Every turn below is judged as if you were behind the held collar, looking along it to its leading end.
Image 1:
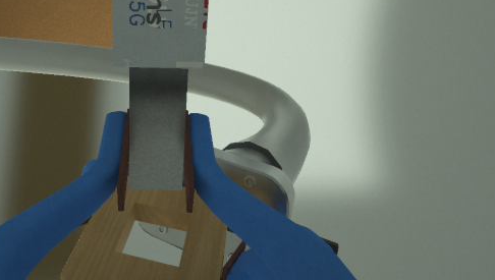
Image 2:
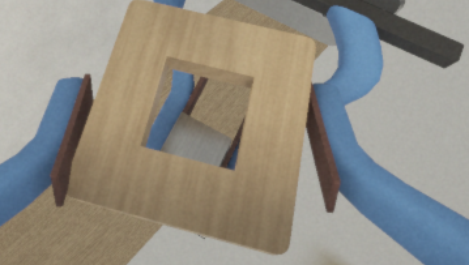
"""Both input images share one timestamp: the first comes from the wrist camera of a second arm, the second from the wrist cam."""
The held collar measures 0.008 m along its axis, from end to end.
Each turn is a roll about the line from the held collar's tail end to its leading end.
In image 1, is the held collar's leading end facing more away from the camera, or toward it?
toward
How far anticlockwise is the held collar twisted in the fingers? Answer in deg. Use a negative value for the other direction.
-12.6
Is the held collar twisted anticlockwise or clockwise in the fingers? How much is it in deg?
clockwise, 12.6°
